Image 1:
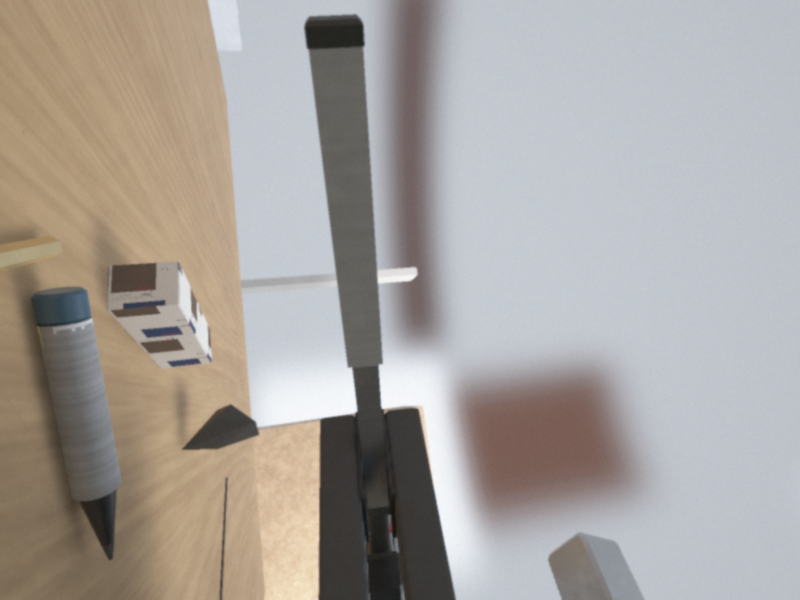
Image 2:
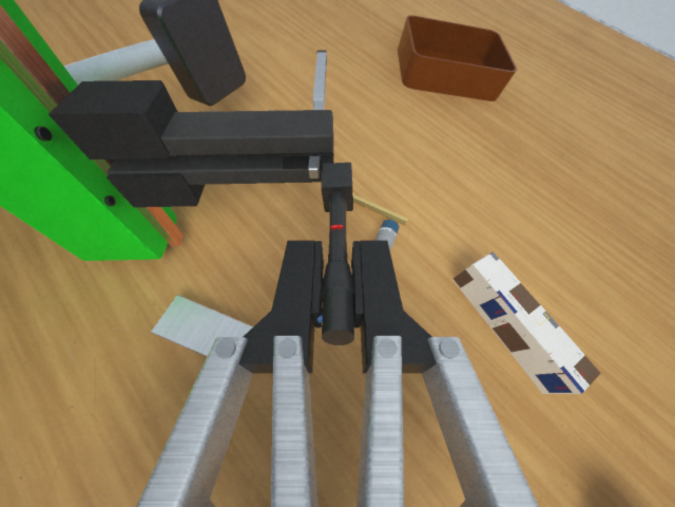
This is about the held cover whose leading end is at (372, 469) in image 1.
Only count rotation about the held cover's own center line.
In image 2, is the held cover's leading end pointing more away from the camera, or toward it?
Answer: Away
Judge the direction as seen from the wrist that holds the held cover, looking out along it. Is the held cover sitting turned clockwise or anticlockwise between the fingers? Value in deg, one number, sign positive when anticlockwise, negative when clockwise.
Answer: 4
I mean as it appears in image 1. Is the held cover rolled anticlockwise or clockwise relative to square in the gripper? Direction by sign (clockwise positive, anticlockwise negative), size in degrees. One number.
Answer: 4
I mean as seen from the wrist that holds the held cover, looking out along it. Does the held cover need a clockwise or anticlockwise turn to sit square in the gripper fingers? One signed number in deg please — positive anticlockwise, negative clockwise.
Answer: -4
